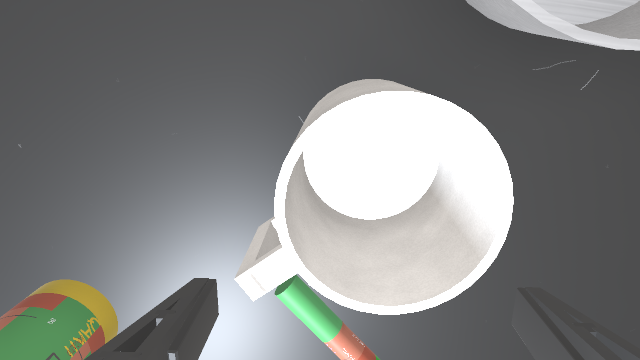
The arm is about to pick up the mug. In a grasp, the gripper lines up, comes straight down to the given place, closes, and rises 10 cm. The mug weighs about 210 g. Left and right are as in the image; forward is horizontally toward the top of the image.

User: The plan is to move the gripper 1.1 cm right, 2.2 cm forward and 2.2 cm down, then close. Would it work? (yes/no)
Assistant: yes
